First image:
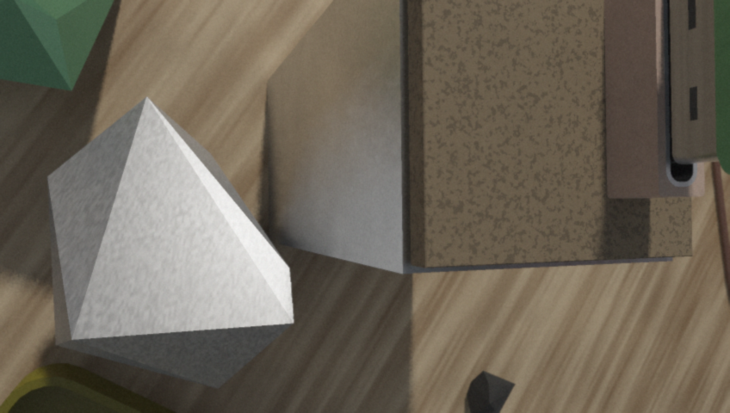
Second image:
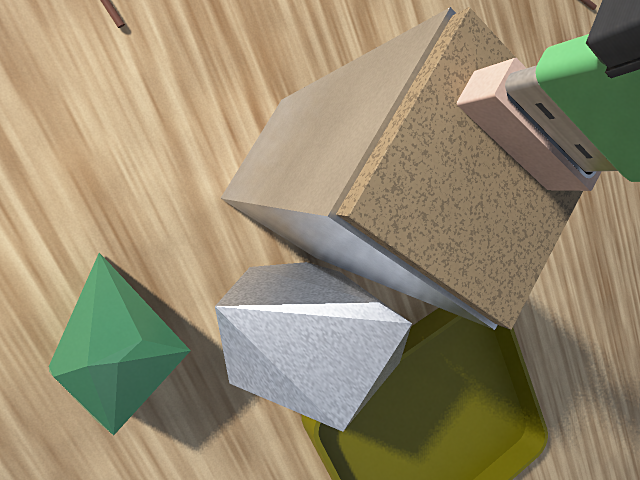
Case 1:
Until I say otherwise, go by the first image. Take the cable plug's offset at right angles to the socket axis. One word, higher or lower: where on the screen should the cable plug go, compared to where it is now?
lower
